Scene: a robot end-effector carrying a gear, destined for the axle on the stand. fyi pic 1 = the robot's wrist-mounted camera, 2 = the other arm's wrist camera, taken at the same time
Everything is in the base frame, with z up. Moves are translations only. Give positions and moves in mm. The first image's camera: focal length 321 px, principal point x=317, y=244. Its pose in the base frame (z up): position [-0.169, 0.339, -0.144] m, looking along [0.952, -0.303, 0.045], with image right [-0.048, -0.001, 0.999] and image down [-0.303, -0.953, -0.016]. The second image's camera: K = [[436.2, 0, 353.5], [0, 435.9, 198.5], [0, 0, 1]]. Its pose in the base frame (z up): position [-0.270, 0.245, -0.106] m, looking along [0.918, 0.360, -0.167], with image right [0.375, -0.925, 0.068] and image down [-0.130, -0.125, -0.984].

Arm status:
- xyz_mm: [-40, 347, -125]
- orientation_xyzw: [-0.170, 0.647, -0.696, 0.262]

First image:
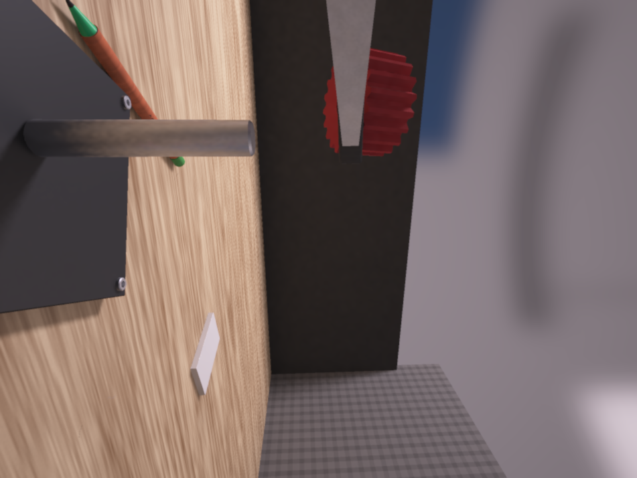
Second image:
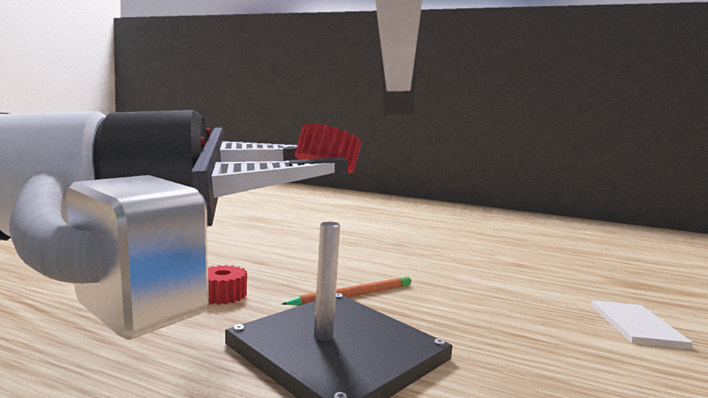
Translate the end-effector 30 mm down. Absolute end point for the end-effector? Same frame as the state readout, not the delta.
[-40, 347, -155]
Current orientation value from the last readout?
[-0.170, 0.647, -0.696, 0.262]
